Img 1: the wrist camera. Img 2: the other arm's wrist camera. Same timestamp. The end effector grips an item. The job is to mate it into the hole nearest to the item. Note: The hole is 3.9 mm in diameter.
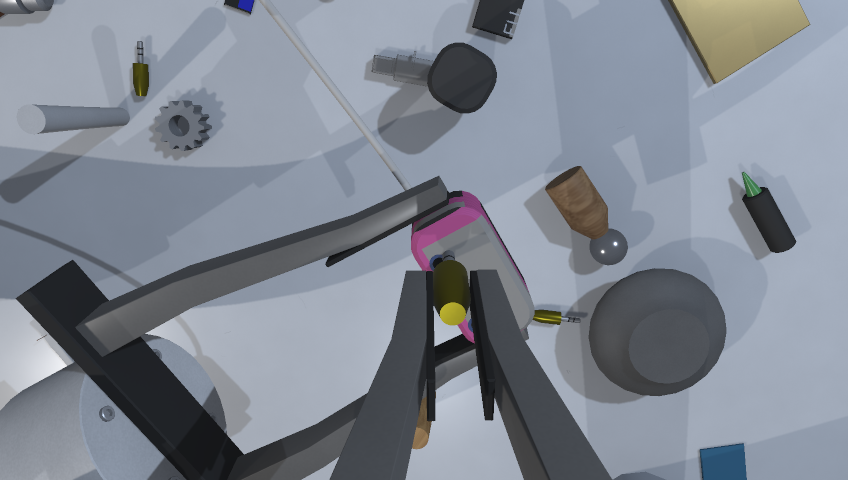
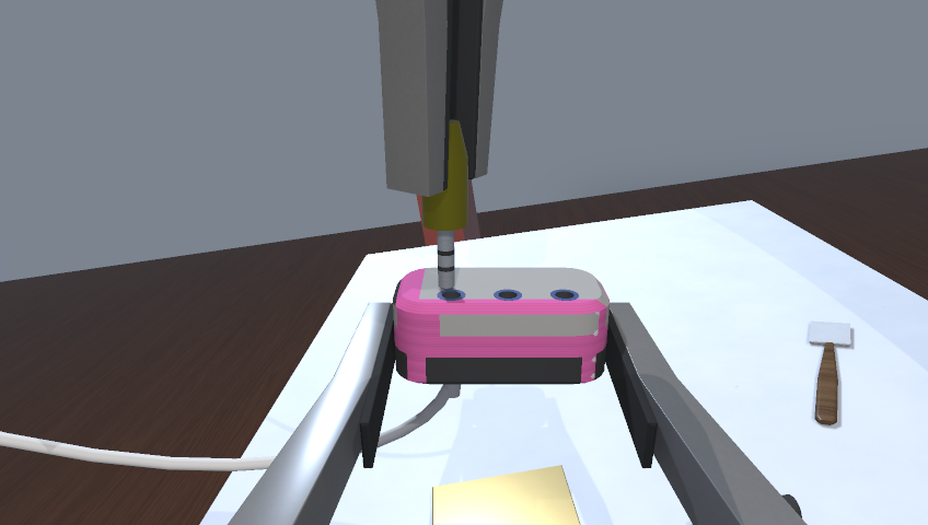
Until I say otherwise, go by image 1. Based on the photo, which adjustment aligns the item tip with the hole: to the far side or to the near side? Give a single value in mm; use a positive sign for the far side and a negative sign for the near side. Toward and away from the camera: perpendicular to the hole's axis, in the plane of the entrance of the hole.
3
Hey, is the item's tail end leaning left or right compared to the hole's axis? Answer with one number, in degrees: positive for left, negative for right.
0
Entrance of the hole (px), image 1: (439, 263)
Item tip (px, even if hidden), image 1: (448, 255)
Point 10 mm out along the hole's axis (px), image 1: (440, 278)
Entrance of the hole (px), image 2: (451, 295)
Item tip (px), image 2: (446, 287)
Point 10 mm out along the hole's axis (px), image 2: (450, 248)
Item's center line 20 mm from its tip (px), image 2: (444, 195)
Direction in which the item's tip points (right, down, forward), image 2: [0.00, 0.94, 0.35]
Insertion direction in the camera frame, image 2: [0.00, 0.94, 0.34]
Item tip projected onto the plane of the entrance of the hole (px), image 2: (446, 288)
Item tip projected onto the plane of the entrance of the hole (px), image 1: (448, 254)
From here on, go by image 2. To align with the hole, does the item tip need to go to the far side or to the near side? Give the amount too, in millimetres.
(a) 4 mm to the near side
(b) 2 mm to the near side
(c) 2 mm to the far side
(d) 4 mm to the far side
a
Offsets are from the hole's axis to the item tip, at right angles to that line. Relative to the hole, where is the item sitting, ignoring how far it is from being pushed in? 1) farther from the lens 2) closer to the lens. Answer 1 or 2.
1
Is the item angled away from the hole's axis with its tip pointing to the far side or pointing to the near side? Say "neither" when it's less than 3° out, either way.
neither
